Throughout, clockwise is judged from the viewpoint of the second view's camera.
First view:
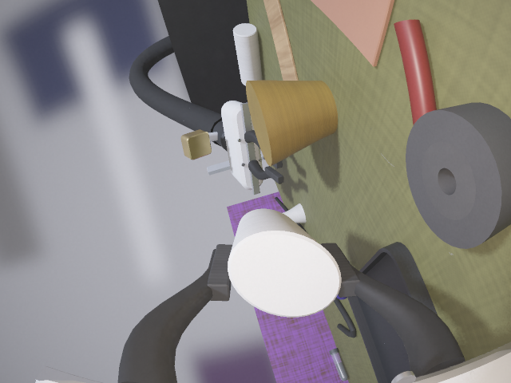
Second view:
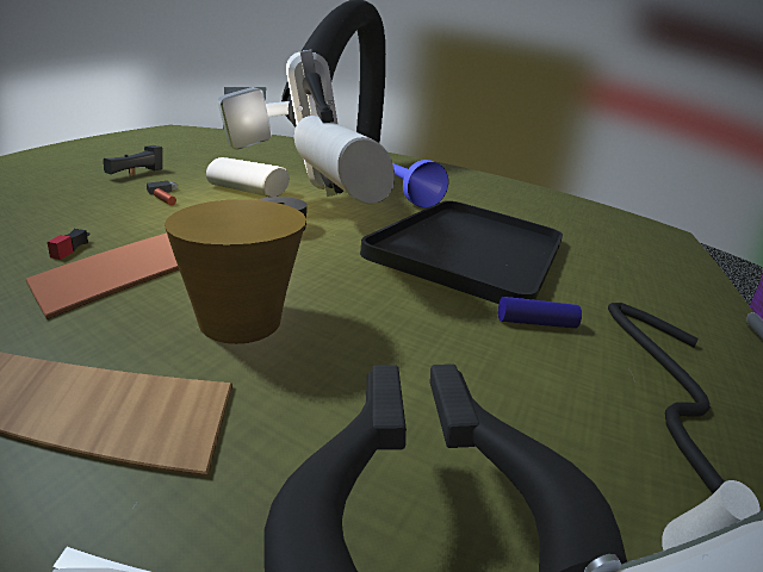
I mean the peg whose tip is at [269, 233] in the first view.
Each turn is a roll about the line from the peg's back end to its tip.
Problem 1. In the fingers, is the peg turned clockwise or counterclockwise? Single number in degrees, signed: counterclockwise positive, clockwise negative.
+22
